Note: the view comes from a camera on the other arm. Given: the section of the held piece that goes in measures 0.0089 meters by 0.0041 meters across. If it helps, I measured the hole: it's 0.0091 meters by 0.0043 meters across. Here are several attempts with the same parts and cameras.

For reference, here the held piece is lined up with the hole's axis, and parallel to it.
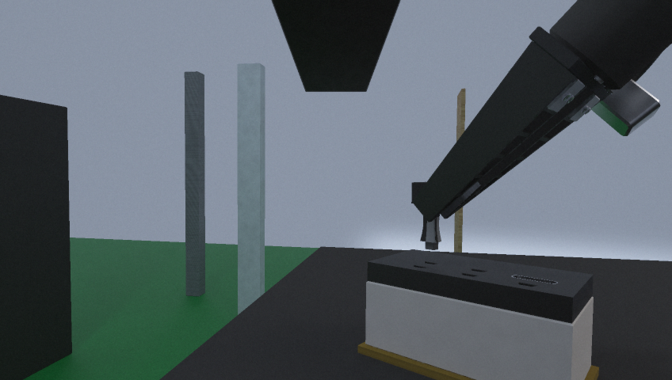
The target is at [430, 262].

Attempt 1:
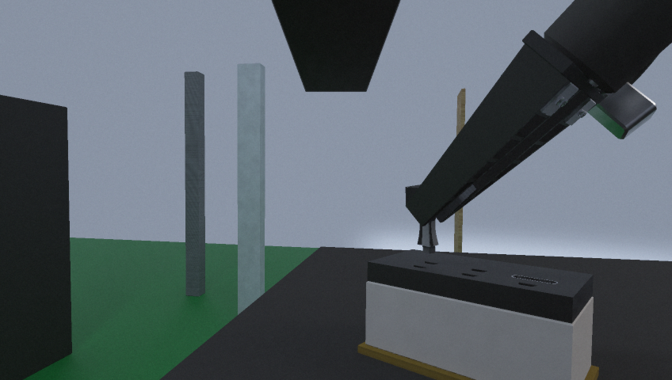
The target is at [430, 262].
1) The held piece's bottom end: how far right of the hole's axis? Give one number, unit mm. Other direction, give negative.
-1.5
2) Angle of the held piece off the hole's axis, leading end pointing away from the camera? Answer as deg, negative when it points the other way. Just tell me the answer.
5
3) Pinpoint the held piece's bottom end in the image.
[428, 252]
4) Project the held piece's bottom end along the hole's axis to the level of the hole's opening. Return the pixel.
[427, 262]
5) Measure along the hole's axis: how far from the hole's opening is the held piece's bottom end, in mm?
6.8 mm

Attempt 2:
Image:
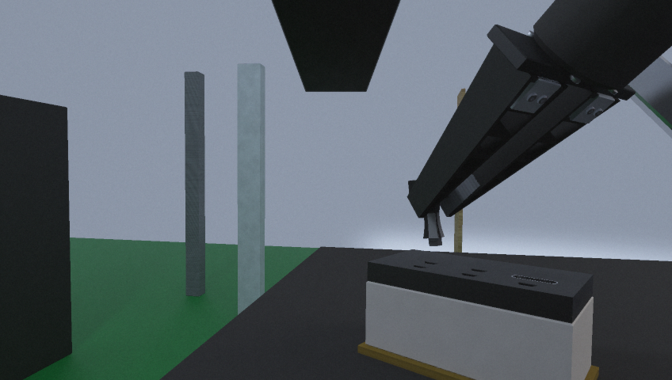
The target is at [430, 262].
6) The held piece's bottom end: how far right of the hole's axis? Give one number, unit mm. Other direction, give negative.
2.5
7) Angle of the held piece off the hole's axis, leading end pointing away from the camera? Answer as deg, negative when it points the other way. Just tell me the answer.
-3
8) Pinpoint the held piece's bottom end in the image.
[434, 245]
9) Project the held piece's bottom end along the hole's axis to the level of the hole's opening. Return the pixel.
[434, 263]
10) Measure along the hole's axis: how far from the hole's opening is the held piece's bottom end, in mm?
11.4 mm

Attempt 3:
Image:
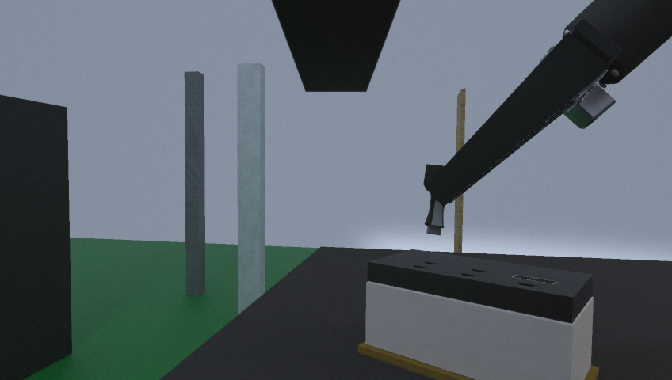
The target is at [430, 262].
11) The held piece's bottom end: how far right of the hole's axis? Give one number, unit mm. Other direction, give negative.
1.3
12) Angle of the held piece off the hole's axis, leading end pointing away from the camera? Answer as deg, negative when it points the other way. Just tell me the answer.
-15
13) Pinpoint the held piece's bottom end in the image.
[433, 234]
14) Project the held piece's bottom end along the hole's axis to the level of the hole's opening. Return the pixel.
[432, 263]
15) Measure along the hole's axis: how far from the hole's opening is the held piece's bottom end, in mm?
19.0 mm

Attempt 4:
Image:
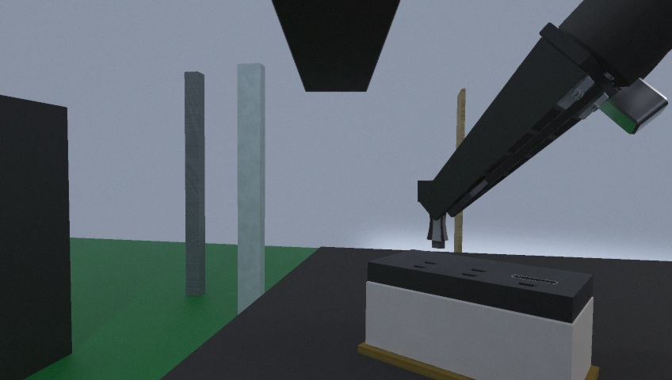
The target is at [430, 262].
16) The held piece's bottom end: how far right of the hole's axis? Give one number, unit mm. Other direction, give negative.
4.1
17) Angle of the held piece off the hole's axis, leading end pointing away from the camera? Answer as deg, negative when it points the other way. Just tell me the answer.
0
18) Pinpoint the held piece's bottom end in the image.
[437, 247]
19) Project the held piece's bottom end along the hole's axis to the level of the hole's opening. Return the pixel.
[436, 263]
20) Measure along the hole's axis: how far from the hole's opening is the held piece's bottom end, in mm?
10.1 mm

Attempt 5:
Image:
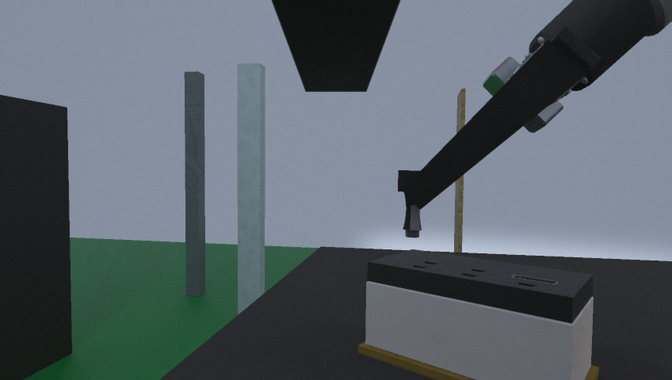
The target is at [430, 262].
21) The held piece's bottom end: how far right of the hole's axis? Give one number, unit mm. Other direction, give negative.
-11.8
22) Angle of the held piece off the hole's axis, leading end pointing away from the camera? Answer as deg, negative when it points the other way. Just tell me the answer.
-1
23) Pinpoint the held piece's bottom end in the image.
[412, 237]
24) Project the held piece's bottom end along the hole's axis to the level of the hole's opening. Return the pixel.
[411, 262]
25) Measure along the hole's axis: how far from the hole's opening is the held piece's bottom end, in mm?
16.3 mm

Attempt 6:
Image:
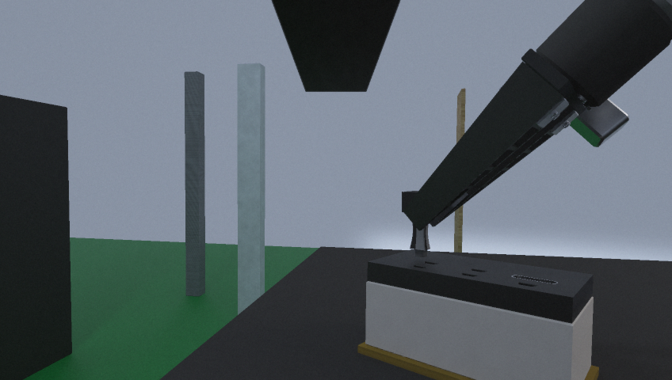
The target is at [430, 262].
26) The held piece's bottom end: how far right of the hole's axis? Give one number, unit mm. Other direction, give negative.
-6.8
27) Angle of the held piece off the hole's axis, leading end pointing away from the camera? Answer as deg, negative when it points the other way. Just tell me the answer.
0
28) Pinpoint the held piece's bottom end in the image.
[419, 256]
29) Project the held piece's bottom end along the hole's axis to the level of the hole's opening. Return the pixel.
[419, 260]
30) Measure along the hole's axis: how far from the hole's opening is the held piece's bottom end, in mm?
2.5 mm

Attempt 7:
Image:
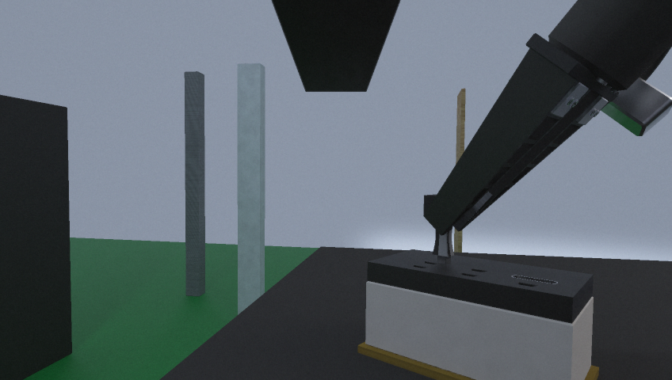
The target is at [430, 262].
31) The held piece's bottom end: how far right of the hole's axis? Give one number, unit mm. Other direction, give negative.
7.9
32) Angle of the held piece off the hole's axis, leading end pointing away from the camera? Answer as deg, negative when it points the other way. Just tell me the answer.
0
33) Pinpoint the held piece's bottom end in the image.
[443, 262]
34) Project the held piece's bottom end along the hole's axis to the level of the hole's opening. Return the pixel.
[443, 264]
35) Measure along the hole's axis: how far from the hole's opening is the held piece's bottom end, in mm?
0.9 mm
